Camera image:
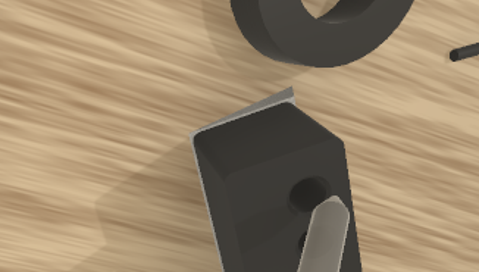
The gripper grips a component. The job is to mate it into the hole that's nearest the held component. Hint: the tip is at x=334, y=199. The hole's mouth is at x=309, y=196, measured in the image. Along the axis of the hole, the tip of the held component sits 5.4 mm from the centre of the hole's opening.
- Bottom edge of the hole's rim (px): x=305, y=213
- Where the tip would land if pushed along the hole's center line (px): x=327, y=192
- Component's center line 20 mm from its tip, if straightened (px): x=363, y=226
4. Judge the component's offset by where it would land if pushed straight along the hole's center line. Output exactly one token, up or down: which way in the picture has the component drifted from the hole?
up
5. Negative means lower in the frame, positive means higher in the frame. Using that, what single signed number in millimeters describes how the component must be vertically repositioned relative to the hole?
-1.2 mm
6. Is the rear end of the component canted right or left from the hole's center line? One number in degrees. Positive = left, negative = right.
23
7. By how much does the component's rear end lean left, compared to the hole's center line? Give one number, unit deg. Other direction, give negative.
23
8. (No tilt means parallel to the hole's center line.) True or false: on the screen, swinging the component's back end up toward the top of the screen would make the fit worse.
False
